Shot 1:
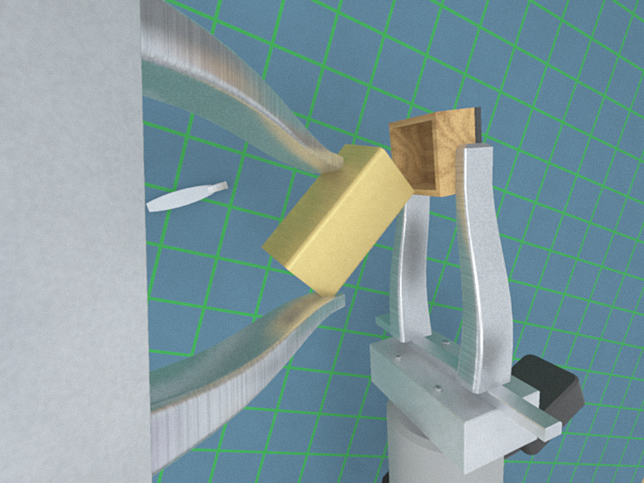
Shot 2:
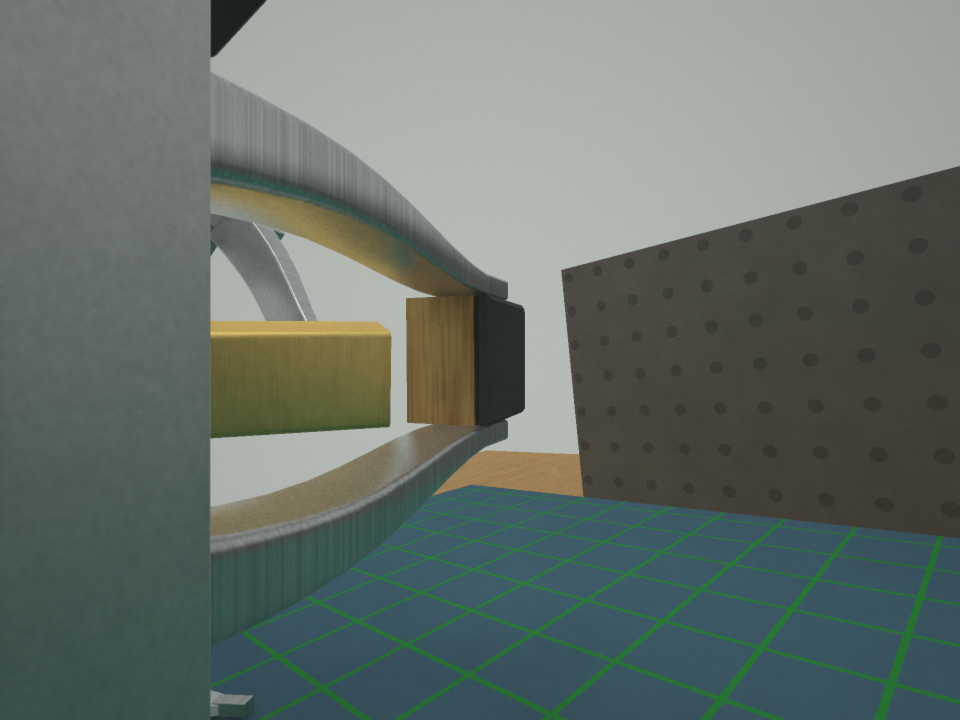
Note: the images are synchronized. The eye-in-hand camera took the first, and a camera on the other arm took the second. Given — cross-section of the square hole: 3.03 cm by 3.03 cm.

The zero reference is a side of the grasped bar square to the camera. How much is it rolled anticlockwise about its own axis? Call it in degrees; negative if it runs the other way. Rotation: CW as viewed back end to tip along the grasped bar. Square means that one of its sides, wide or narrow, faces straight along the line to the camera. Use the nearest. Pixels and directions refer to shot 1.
-34
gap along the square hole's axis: 17 mm
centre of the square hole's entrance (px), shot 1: (412, 157)
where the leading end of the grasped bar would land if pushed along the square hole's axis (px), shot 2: (429, 371)
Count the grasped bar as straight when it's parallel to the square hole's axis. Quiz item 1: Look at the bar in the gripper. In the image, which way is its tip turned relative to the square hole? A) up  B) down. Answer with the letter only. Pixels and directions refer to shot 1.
A
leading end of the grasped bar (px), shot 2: (382, 371)
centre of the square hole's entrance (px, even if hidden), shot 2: (432, 359)
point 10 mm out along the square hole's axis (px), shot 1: (395, 160)
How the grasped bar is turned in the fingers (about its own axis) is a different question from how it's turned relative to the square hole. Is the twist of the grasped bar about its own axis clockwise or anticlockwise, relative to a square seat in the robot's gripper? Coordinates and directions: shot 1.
clockwise
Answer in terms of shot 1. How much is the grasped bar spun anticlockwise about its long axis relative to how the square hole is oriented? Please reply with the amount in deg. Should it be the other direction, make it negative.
-10
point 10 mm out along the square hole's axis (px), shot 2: (404, 359)
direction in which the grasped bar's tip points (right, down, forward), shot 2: [0.94, -0.02, 0.34]
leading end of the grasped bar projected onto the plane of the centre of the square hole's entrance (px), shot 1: (408, 163)
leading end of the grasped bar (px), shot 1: (379, 168)
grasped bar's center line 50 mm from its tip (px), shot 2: (213, 376)
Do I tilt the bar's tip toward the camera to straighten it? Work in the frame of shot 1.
No.
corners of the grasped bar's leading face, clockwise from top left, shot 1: (343, 143), (382, 147), (416, 193), (376, 184)
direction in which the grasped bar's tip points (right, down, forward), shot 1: [0.62, -0.78, 0.11]
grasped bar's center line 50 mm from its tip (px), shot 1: (313, 250)
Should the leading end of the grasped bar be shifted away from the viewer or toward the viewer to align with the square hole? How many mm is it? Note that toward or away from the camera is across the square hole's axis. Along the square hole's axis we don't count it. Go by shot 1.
toward, 4 mm
